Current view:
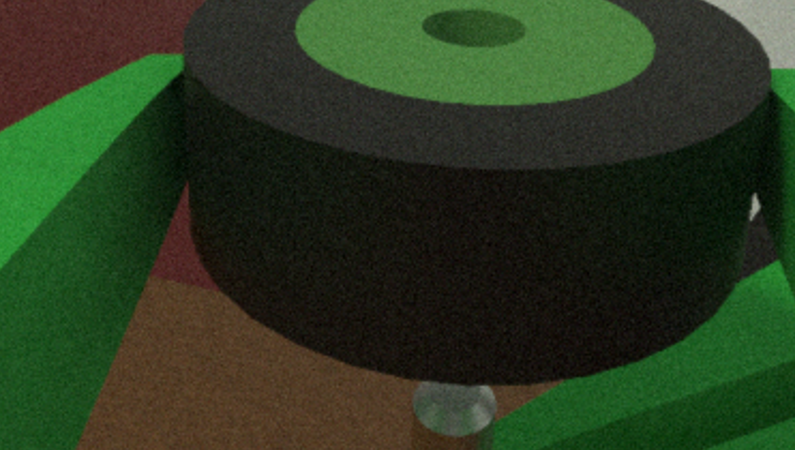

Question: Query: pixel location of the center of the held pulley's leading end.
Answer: [464, 201]

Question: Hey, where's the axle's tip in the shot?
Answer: [454, 390]

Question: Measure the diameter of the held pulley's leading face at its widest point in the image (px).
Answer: 554

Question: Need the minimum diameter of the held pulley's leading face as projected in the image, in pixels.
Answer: 303

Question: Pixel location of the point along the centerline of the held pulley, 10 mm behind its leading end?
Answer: [469, 115]

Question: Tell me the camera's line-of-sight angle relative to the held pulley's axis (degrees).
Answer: 59

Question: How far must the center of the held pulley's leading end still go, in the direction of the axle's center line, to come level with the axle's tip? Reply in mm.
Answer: 26.2 mm

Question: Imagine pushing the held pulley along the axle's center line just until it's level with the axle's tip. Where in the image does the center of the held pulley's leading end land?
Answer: [455, 393]

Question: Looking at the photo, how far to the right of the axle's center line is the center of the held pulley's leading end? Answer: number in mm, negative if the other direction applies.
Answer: +0.1

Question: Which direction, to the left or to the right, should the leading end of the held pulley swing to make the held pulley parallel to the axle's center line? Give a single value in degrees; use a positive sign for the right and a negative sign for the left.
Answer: 0

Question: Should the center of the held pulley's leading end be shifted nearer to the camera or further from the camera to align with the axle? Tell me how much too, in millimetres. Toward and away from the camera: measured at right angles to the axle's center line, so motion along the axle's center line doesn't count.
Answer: 0.4 mm further

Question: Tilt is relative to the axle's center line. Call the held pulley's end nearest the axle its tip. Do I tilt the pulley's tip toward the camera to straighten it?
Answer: No.

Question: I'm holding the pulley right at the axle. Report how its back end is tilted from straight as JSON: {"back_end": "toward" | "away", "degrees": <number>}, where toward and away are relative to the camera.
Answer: {"back_end": "away", "degrees": 3}
